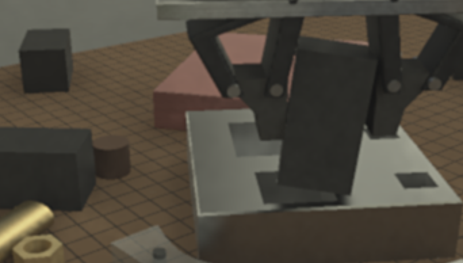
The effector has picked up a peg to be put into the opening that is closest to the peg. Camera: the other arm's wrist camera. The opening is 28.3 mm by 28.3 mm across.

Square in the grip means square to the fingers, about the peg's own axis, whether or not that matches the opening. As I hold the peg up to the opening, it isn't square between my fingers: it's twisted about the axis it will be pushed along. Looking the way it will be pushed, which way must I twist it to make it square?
Counterclockwise
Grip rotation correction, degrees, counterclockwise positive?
+11°
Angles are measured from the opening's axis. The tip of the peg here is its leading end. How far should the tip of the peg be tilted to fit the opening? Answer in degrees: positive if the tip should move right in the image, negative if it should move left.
+7°
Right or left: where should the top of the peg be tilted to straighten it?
left
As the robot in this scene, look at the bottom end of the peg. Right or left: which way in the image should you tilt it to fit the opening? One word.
right
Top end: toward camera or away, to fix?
toward
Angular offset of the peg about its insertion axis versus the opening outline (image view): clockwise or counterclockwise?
clockwise
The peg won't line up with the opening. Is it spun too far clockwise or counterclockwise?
It's spun 11° too far clockwise.
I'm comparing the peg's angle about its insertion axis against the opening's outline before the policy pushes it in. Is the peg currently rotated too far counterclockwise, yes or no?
No.
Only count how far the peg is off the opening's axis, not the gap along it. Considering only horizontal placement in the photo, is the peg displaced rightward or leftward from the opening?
It's displaced rightward.
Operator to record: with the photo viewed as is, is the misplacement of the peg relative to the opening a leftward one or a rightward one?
Rightward
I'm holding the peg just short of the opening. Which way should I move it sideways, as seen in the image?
Left.
